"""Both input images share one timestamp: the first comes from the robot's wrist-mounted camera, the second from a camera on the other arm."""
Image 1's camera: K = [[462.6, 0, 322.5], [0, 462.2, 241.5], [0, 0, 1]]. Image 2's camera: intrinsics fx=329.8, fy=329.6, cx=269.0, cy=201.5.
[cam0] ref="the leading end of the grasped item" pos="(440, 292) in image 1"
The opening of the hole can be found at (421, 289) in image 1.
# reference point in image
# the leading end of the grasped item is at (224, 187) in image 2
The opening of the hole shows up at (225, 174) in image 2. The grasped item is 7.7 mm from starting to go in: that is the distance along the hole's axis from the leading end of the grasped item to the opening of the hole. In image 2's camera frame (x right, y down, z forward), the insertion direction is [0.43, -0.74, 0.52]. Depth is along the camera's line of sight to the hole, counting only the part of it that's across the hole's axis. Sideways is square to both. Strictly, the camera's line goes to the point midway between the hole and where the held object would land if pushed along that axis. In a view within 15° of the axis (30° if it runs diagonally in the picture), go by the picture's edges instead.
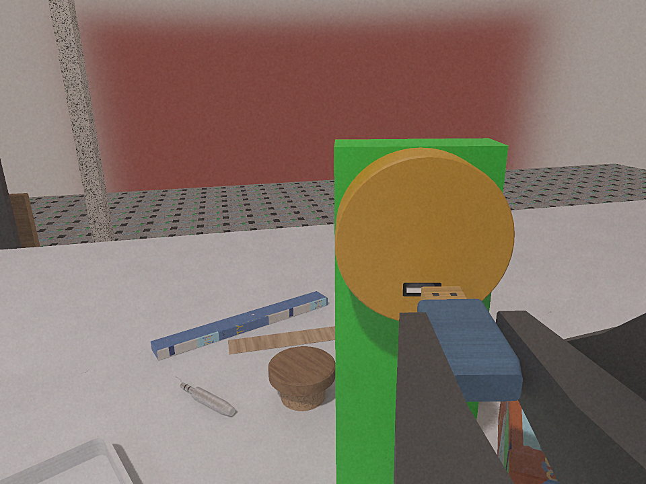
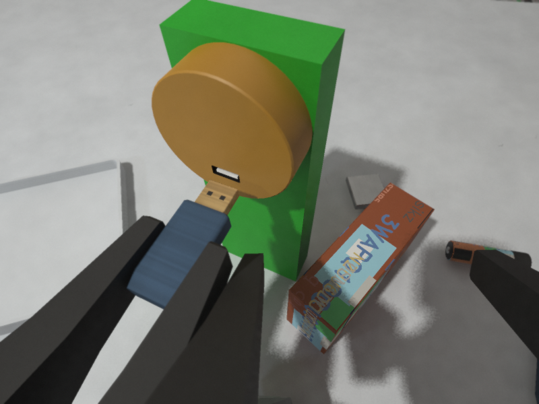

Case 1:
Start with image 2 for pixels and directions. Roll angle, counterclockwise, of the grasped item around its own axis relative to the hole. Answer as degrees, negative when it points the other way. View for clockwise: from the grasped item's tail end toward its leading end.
1

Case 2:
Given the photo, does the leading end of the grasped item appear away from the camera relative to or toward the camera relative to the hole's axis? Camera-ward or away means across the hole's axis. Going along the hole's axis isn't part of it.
Toward

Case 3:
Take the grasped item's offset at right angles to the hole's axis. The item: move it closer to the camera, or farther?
Farther

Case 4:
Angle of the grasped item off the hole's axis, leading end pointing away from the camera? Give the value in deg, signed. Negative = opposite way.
-1

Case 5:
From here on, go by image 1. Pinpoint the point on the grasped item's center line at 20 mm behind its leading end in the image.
(455, 325)

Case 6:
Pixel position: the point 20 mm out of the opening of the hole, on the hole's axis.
(432, 318)

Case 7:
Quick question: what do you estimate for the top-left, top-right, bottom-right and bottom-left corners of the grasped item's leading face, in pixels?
(421, 286), (460, 285), (459, 298), (420, 299)

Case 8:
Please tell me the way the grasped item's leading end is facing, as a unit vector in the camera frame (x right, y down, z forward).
[0.03, -0.35, 0.94]

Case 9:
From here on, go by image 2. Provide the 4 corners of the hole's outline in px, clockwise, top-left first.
(211, 164), (239, 175), (240, 183), (213, 173)

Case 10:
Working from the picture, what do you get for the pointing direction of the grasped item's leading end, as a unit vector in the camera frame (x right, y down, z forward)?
[0.41, -0.76, 0.50]

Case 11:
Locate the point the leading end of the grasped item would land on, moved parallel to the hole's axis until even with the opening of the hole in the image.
(234, 173)

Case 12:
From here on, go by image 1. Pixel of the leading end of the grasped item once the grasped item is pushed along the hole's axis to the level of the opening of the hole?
(435, 282)
